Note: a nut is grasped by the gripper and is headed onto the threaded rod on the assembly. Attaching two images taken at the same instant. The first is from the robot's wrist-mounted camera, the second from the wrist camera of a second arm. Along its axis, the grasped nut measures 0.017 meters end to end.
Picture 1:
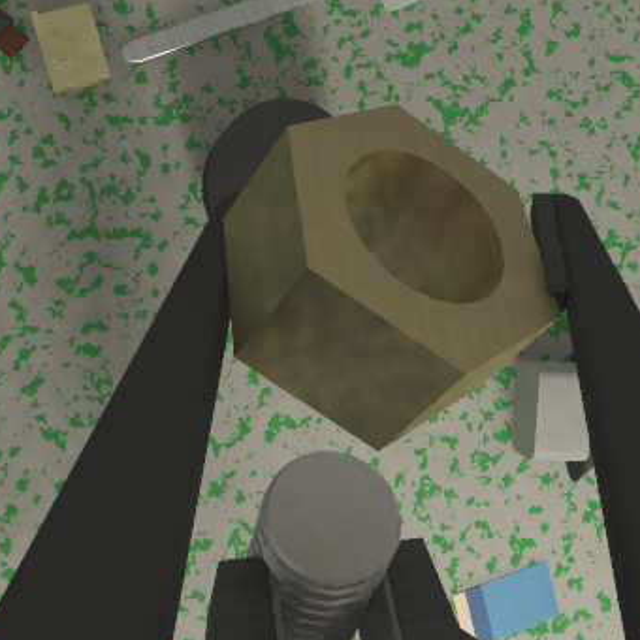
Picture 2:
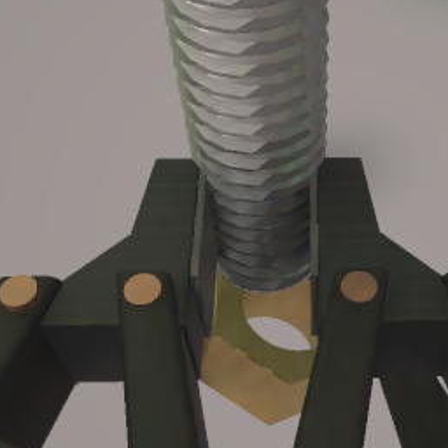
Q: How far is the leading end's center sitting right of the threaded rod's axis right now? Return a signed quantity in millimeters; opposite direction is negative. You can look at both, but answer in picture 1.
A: -6
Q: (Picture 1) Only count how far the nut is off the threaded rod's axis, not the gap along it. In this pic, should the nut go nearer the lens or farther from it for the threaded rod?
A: Nearer
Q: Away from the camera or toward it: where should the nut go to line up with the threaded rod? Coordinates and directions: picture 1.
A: Toward it
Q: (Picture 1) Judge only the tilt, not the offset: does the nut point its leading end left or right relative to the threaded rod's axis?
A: left
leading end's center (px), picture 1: (351, 306)
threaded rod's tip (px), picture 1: (333, 511)
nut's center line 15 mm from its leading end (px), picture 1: (417, 233)
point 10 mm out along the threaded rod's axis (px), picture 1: (348, 473)
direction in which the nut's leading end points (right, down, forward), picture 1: [-0.52, 0.64, 0.57]
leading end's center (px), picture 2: (290, 309)
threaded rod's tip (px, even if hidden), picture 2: (267, 247)
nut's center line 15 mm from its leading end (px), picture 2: (272, 348)
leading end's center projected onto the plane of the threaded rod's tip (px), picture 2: (285, 209)
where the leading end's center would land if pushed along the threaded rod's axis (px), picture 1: (303, 457)
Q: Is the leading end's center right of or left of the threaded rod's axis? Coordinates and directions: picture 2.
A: right
